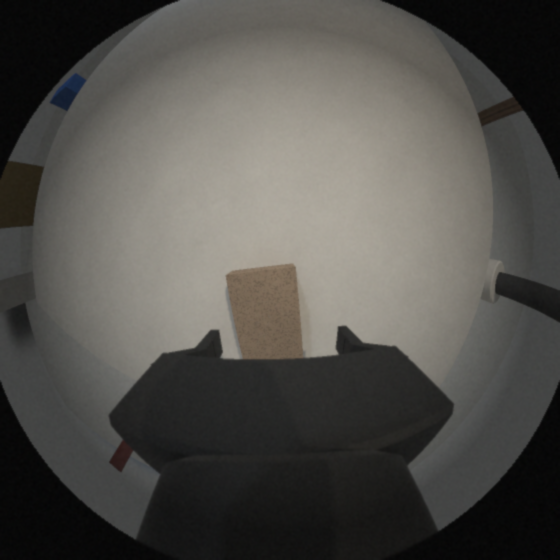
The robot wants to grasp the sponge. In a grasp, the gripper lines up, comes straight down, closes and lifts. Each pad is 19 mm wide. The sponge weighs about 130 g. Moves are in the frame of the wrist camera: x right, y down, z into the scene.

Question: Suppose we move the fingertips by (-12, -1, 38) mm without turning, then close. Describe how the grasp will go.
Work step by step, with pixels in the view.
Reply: Open fingertips: (220, 326) and (311, 324)
Their height above the table: 34 mm
Way in: clear.
Between the pads: nothing. They close 7 mm short of it.
Answer: The fingers miss it, and close on air.
